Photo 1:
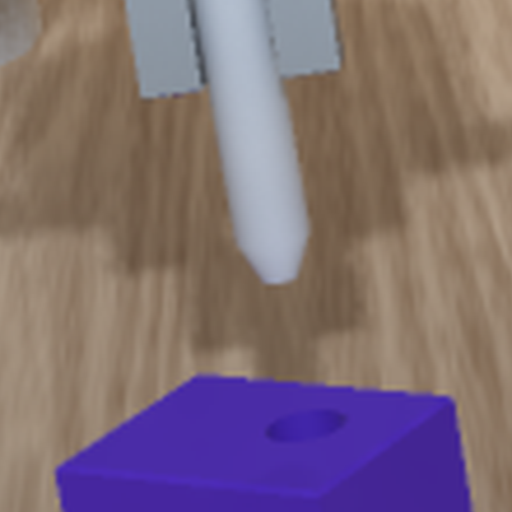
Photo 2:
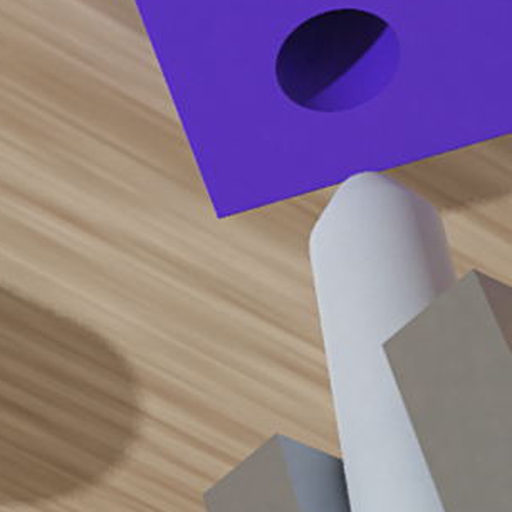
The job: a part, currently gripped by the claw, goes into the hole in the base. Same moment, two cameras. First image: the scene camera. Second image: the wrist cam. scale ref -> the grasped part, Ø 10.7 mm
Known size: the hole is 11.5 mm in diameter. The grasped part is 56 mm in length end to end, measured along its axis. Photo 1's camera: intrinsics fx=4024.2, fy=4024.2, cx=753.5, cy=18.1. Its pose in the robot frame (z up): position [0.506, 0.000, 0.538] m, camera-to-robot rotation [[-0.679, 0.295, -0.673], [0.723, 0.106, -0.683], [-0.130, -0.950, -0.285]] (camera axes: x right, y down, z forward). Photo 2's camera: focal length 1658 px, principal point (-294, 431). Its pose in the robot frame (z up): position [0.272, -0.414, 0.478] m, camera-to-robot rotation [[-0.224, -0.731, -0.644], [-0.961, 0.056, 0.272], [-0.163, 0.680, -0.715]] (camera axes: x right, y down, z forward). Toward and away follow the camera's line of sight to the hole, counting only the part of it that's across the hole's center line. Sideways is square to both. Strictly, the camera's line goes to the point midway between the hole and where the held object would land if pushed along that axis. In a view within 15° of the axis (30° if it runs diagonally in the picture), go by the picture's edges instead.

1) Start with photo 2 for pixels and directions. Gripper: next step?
It's lined up and straight, so guide it straight in.
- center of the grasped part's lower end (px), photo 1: (280, 276)
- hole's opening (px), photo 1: (306, 425)
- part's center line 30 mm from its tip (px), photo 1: (244, 75)
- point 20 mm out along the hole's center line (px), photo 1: (283, 295)
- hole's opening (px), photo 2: (337, 61)
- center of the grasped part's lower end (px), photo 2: (366, 197)
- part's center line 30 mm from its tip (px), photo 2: (415, 428)
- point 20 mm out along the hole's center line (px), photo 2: (361, 178)
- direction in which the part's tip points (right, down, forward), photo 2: [0.16, -0.68, 0.72]
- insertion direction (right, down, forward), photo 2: [0.16, -0.68, 0.72]
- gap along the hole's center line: 22.7 mm
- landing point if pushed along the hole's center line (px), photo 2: (338, 62)
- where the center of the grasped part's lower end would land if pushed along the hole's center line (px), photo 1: (306, 425)
